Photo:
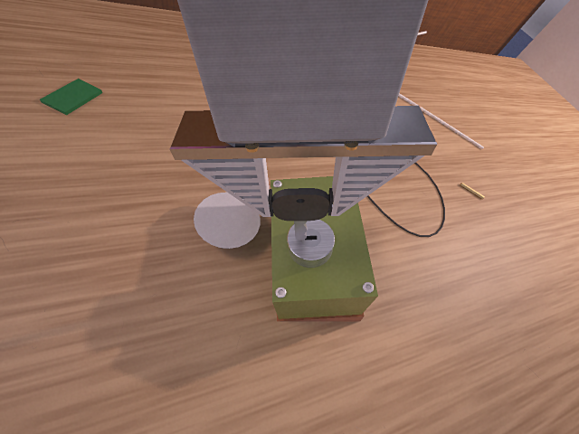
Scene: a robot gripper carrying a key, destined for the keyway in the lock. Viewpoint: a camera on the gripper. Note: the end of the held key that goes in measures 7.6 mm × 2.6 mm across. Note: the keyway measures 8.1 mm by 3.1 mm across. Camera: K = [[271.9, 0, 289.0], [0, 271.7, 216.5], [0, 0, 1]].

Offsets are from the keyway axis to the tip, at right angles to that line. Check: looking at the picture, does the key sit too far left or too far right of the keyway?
Too far left

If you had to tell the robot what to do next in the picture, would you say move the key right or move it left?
I'd say move it right.

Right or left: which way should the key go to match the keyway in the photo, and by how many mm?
Right, 6.2 mm

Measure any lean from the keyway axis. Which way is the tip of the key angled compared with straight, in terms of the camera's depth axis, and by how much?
Away from the camera, 5°

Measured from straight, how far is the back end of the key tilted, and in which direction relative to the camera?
5°, toward the camera

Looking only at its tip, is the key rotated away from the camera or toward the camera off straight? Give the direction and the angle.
Away from the camera, 5°
